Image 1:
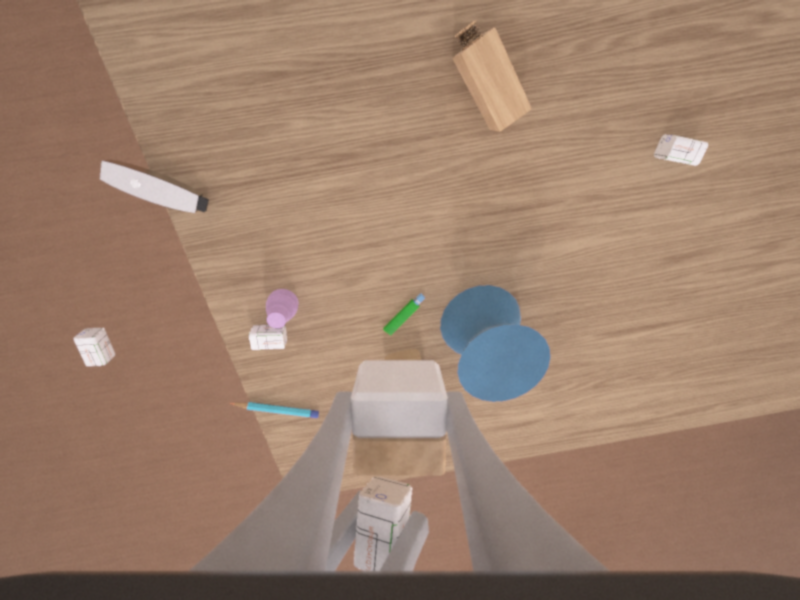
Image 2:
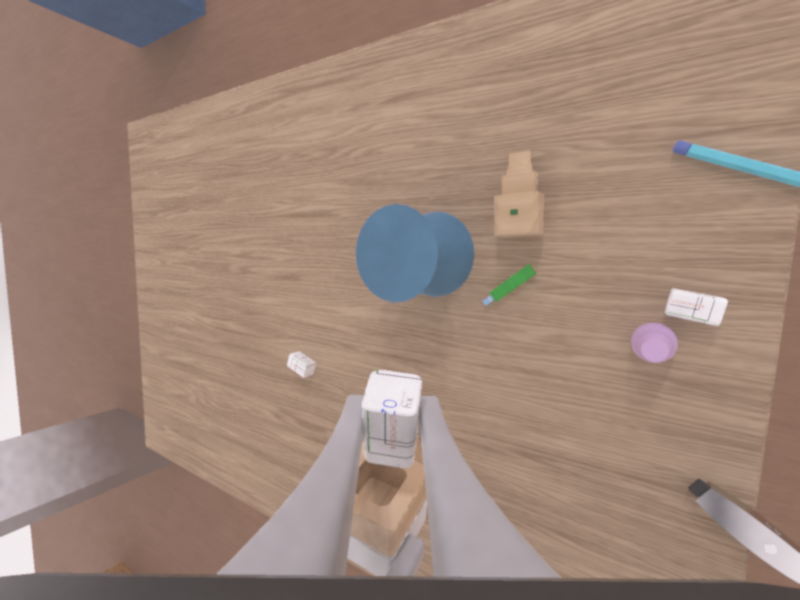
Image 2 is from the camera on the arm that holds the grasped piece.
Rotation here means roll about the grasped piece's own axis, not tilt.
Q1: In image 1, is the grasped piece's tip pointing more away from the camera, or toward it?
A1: toward
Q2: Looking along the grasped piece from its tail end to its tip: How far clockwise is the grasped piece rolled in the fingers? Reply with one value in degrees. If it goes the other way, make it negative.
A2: 9.0
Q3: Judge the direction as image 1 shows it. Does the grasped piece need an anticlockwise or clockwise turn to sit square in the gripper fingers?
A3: clockwise
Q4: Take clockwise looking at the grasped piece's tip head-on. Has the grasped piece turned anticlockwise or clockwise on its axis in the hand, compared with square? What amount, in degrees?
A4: anticlockwise, 9.0 degrees
